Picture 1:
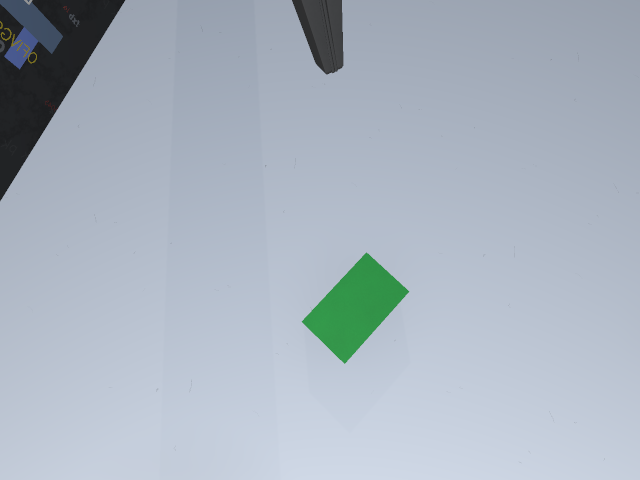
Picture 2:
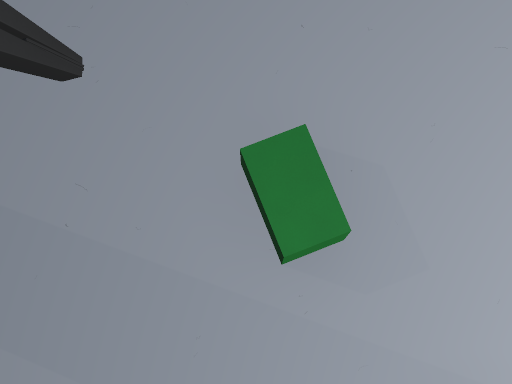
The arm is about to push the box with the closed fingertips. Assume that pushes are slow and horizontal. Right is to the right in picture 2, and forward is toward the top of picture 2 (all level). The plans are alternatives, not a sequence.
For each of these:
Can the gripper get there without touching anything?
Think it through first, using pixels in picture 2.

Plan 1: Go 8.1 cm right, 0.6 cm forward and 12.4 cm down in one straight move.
Path of the gripper's tip: [74, 70] to [285, 148]
Height above the table: 14.7 cm to 2.2 cm
After 13.5 cm, a finger hits the box at [263, 143].
Answer: No.

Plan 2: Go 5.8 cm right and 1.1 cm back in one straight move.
Path of the gripper's tip: [74, 70] to [236, 98]
Height above the table: 14.7 cm to 14.7 cm
Nothing is in the way.
Answer: Yes.

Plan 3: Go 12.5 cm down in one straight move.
Path of the gripper's tip: [74, 70] to [132, 160]
Height above the table: 14.7 cm to 2.1 cm
Nothing is in the way.
Answer: Yes.

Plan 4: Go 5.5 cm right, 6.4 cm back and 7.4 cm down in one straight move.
Path of the gripper's tip: [74, 70] to [231, 271]
Height above the table: 14.7 cm to 7.2 cm
Nothing is in the way.
Answer: Yes.
